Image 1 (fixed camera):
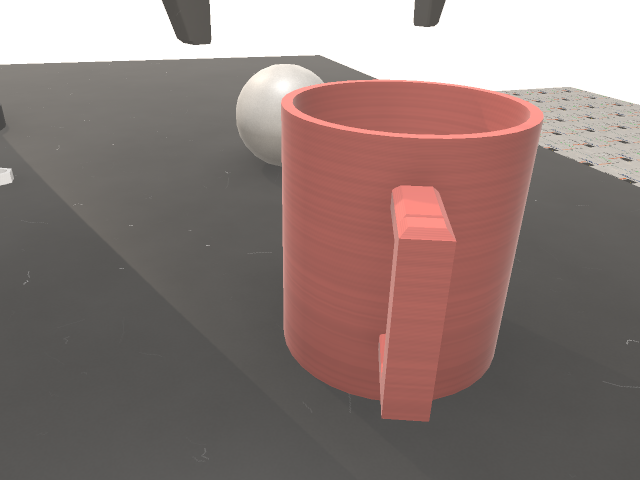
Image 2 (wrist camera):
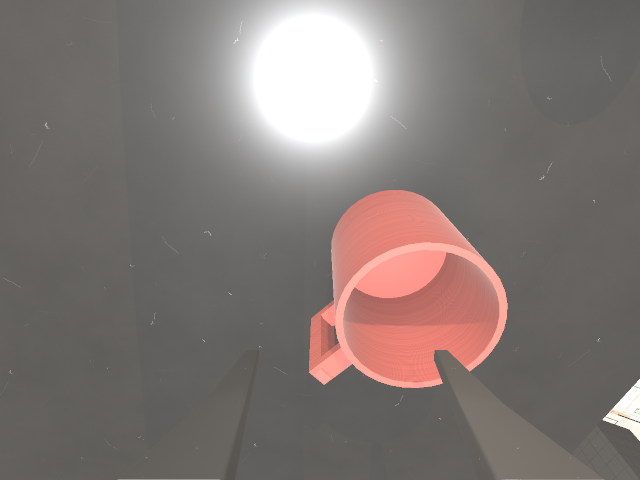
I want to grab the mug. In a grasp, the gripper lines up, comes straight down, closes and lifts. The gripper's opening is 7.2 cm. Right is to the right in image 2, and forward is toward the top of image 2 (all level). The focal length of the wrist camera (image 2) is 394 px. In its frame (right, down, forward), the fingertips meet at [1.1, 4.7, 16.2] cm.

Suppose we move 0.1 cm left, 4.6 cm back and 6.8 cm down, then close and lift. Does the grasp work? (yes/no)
no

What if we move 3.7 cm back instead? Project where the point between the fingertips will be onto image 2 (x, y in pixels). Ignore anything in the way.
[344, 421]

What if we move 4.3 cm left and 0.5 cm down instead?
[243, 345]

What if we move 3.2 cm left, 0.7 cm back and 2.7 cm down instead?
[275, 331]

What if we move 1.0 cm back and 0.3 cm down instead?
[345, 368]
